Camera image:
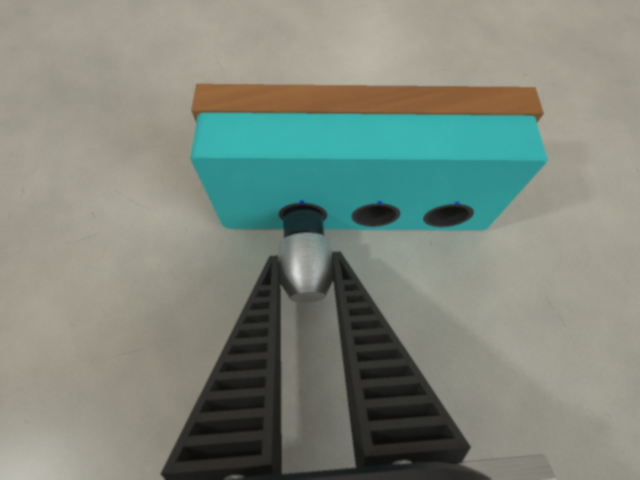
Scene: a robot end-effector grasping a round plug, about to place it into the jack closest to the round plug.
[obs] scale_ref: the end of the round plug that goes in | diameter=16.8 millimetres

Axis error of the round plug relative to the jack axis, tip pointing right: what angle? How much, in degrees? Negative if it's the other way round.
-4.4
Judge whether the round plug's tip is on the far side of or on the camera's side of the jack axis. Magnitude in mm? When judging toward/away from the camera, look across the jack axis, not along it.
1.6 mm to the camera's side
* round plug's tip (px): (302, 214)
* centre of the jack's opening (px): (303, 215)
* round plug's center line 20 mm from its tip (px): (305, 258)
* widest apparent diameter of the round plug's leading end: 28 px
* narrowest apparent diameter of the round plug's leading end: 13 px
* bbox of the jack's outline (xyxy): [282, 205, 322, 224]
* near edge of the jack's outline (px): (303, 205)
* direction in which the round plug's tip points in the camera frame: [-0.07, -0.90, 0.42]
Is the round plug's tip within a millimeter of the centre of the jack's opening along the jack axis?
yes
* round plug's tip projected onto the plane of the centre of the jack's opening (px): (302, 213)
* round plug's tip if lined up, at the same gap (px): (303, 216)
